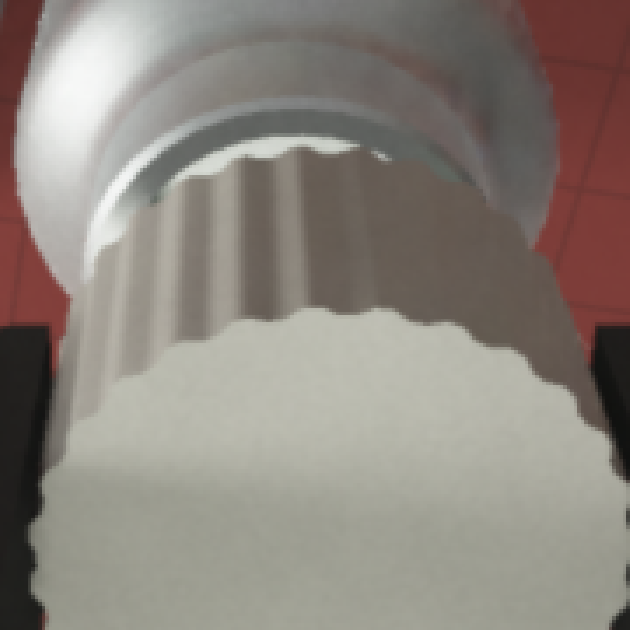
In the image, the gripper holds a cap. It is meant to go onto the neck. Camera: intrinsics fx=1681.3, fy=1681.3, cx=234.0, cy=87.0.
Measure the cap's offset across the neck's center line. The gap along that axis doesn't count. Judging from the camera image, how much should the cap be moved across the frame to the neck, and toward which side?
1.8 mm toward the left
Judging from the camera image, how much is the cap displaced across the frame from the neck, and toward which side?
1.8 mm toward the right
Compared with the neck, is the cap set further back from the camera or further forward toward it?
Further forward
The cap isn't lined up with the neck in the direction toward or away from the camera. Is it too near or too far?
Too near
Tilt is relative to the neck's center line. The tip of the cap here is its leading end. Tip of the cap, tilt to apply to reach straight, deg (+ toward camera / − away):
2.4°
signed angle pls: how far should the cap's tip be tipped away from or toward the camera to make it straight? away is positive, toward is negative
-2.4°
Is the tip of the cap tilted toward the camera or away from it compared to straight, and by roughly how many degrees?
Away from the camera, 2.4°
